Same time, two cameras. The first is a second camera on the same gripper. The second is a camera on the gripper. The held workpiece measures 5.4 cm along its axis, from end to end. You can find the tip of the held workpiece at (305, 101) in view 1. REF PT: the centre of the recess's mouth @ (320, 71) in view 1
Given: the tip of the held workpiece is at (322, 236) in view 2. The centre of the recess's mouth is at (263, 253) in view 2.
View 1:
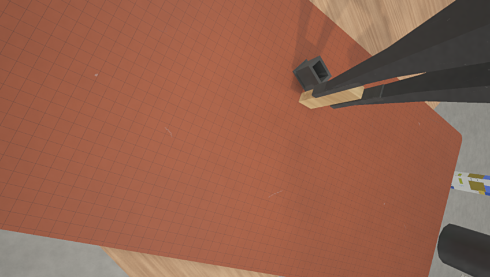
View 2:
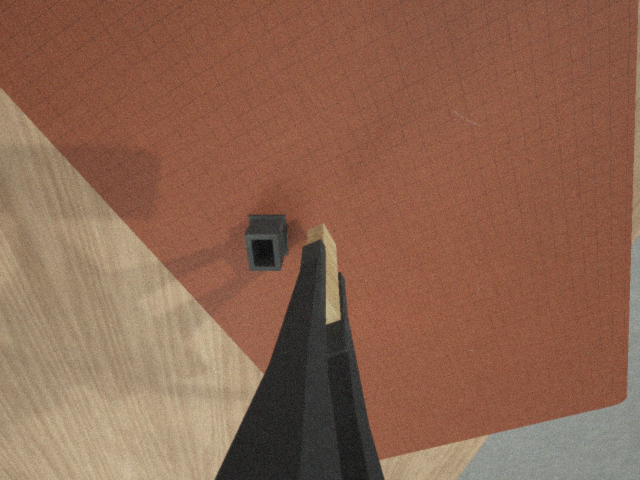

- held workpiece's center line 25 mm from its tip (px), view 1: (325, 95)
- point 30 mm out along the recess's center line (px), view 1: (347, 61)
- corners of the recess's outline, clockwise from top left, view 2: (250, 239), (272, 239), (275, 266), (254, 266)
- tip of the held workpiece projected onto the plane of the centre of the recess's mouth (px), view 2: (322, 236)
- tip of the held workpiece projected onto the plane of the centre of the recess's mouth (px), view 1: (305, 101)

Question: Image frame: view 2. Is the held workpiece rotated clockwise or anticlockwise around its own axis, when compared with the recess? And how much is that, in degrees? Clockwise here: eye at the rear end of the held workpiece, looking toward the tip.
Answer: 26.6° anticlockwise

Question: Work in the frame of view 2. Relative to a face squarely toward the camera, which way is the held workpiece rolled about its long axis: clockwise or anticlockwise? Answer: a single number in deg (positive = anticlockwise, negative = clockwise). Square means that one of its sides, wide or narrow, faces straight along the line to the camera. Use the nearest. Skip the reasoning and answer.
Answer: 27.3

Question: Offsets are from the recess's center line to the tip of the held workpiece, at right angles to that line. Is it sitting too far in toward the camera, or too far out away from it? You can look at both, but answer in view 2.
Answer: Too far in toward the camera

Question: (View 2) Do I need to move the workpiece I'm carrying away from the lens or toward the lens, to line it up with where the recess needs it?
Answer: I need to move it away from the lens.

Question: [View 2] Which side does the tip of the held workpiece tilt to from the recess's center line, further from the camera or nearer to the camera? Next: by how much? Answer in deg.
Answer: 2.3° nearer

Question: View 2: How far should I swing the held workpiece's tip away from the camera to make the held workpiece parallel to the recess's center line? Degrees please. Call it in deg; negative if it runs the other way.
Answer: 2.3
